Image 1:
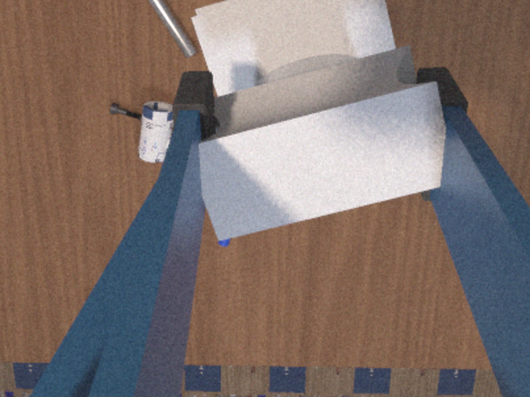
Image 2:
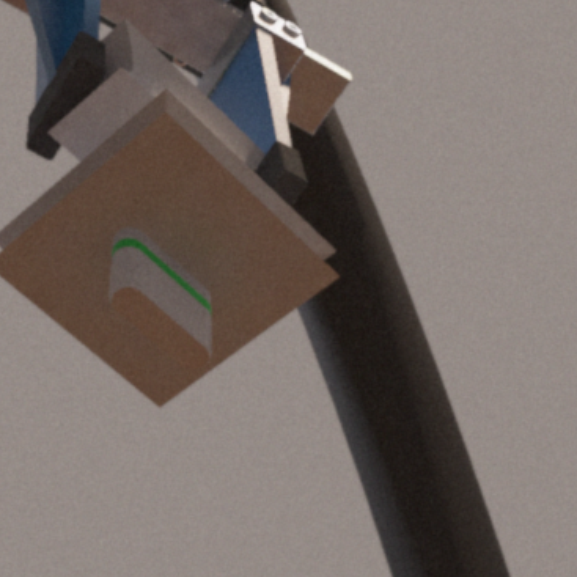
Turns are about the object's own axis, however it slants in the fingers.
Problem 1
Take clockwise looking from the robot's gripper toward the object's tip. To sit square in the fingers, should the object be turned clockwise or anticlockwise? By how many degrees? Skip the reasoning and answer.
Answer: Clockwise, 15 degrees
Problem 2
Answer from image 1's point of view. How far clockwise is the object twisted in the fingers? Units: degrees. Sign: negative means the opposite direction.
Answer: -15
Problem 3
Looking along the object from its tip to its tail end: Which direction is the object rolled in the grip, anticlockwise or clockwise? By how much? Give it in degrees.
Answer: Clockwise, 15 degrees
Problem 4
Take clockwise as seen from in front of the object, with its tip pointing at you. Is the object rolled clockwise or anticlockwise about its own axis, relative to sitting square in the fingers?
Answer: Clockwise
